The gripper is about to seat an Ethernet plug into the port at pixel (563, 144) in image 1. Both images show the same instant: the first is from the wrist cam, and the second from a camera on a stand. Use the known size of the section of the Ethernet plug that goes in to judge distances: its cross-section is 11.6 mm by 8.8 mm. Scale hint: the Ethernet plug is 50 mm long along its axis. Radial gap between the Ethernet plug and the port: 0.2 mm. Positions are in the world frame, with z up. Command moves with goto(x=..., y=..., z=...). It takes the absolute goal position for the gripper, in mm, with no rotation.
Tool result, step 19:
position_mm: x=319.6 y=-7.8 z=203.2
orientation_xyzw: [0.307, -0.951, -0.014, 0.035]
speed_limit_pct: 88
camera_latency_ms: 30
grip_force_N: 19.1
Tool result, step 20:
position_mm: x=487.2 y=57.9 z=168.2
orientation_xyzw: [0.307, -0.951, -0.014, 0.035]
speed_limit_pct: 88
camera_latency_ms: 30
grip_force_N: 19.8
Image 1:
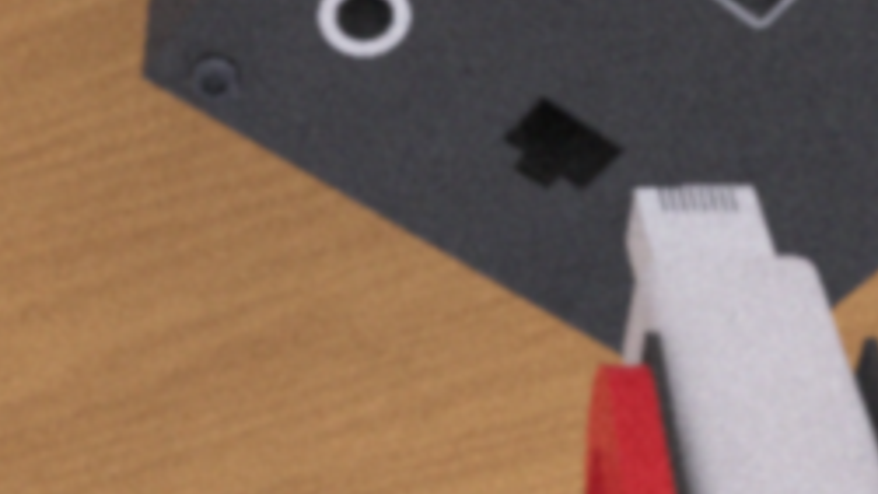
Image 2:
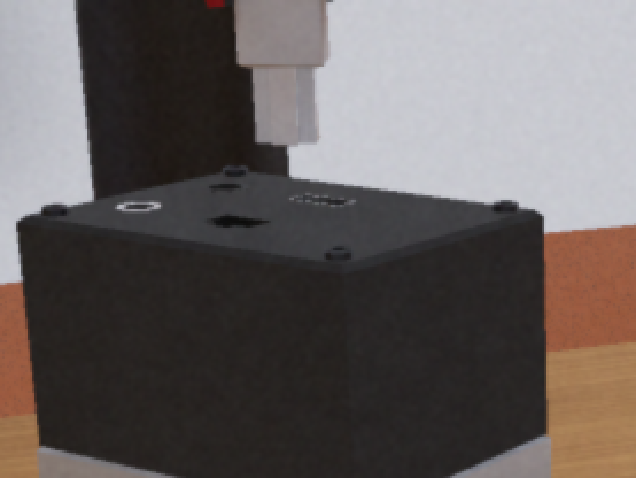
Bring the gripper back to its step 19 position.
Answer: goto(x=319.6, y=-7.8, z=203.2)
